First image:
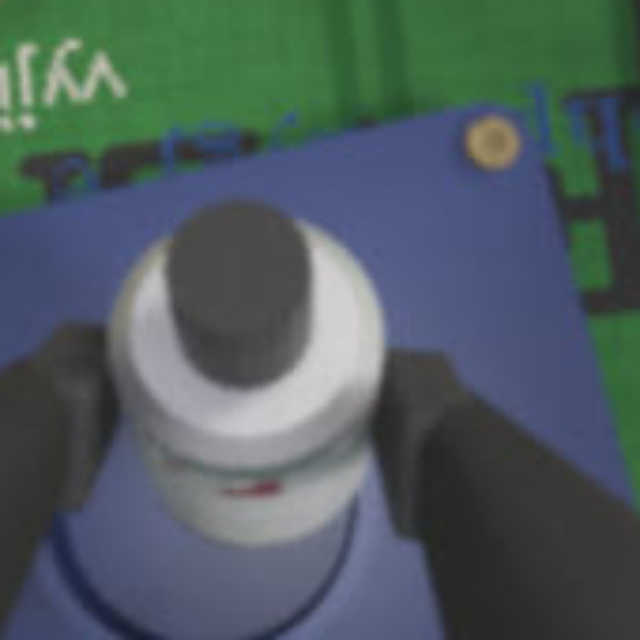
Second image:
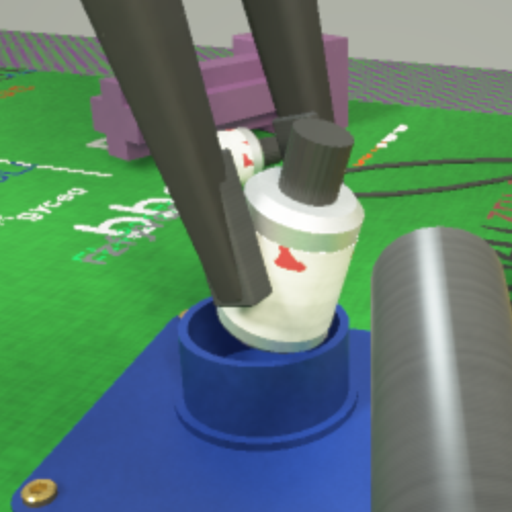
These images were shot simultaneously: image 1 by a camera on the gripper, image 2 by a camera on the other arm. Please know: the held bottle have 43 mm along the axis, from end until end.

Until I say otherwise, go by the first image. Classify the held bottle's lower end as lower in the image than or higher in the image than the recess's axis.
higher
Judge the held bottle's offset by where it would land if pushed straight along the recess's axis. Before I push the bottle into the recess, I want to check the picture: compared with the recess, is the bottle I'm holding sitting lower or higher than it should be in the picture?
higher
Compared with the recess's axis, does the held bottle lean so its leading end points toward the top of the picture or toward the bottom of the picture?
down
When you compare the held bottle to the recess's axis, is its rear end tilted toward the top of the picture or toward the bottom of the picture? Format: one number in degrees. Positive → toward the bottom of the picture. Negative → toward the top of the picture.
-16
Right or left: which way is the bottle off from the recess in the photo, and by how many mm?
Right, 5.9 mm
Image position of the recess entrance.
[199, 498]
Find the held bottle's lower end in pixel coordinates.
[256, 443]
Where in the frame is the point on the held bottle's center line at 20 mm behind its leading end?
[249, 373]
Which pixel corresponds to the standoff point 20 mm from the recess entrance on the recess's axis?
[186, 501]
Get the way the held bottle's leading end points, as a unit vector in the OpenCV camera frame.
[0.03, 0.41, 0.91]
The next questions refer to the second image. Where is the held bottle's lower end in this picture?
[271, 324]
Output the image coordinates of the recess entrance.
[264, 322]
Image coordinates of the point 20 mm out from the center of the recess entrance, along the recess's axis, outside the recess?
[260, 235]
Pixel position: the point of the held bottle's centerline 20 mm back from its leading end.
[294, 241]
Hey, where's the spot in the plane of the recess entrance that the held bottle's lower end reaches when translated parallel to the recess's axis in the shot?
[272, 340]
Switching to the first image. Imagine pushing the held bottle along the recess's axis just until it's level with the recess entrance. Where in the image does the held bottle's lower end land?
[257, 444]
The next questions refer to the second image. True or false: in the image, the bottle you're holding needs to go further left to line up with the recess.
True
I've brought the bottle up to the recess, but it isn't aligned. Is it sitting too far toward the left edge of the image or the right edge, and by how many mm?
The right edge, 1.5 mm
